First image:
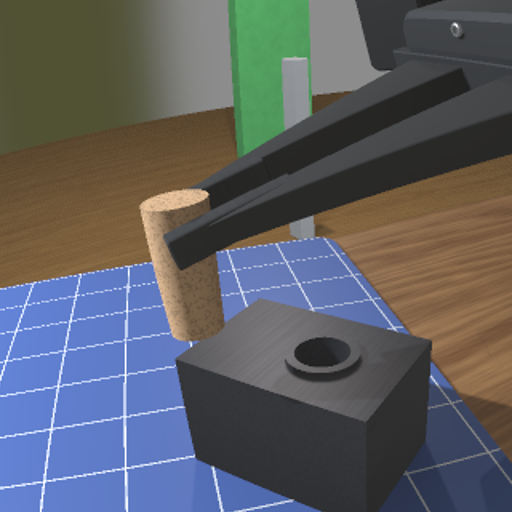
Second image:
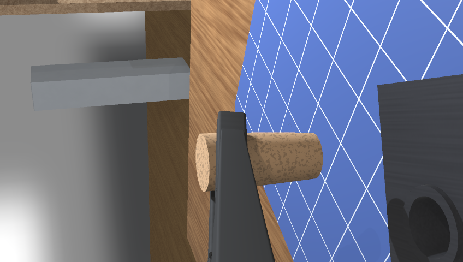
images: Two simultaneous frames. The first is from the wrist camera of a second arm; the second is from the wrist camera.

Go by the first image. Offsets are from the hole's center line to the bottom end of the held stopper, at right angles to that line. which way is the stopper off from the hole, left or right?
left

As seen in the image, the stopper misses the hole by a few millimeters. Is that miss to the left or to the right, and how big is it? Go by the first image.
To the left, 36.3 mm

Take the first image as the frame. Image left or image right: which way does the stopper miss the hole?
Image left

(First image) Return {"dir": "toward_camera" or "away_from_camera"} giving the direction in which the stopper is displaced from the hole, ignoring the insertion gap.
{"dir": "toward_camera"}

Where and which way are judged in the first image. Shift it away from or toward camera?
Away

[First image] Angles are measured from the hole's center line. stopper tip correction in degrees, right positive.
-3
